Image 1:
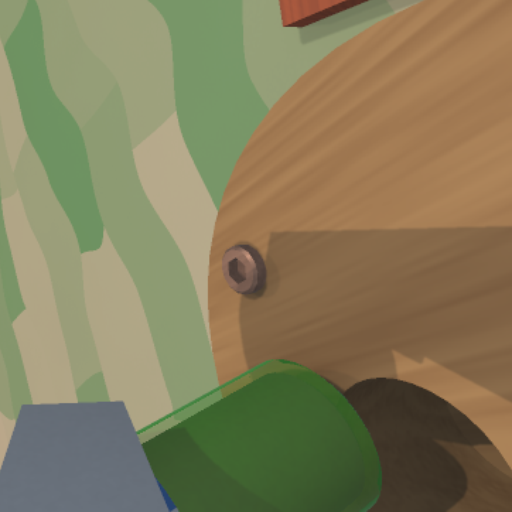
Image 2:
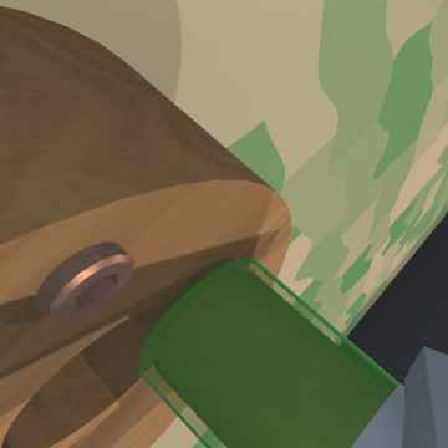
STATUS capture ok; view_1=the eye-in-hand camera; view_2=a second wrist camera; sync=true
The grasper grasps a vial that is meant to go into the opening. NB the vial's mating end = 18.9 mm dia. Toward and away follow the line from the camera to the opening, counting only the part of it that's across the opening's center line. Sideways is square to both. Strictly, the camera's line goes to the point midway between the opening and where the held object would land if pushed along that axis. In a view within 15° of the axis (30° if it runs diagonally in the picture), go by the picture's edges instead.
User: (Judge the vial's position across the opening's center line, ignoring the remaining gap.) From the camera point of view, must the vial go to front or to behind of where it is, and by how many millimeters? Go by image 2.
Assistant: To front, 4 mm
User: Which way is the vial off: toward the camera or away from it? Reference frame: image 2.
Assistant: Away from the camera, 4 mm.
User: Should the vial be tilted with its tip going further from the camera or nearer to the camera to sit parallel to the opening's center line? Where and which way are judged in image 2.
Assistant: Nearer
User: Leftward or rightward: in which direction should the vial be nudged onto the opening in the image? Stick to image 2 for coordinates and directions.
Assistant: Leftward
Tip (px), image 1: (311, 429)
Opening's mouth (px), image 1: (416, 475)
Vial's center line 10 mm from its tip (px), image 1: (257, 466)
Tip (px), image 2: (201, 313)
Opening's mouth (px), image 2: (105, 375)
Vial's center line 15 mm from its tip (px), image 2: (282, 390)
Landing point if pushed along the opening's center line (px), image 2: (195, 307)
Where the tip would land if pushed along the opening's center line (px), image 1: (318, 427)
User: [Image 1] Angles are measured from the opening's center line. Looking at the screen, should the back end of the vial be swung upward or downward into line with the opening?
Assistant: upward
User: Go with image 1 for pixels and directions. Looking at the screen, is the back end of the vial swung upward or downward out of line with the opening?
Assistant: downward
